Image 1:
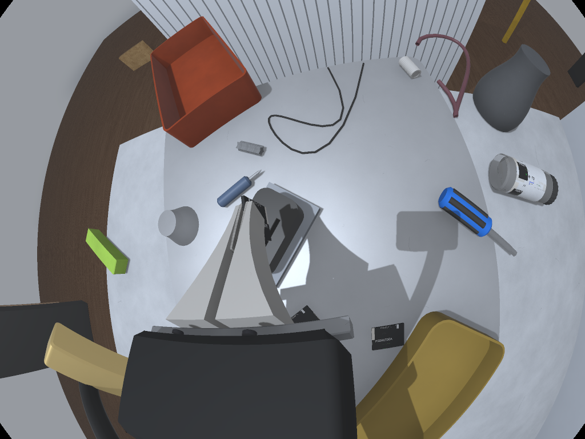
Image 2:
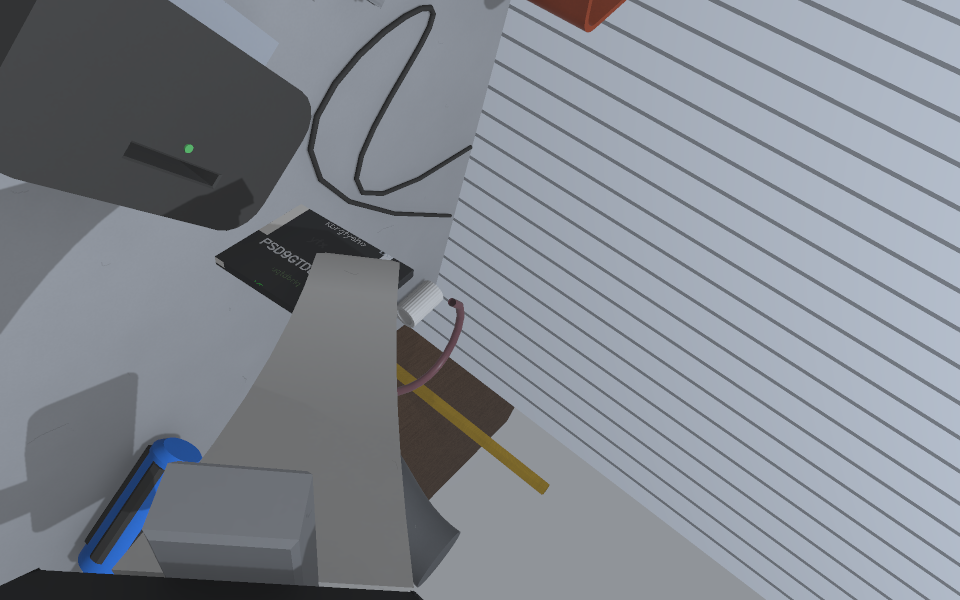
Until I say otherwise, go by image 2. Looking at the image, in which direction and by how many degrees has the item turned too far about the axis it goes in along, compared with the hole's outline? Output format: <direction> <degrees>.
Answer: counterclockwise 42.1
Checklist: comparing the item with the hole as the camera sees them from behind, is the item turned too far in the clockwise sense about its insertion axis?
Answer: No
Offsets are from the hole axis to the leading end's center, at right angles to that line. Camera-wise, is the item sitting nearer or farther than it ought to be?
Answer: farther
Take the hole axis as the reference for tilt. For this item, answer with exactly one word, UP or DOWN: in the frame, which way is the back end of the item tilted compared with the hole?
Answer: UP
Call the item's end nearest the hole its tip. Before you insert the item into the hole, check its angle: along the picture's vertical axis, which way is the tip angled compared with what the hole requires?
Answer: Down
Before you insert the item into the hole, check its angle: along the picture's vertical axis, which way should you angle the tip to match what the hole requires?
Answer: Up
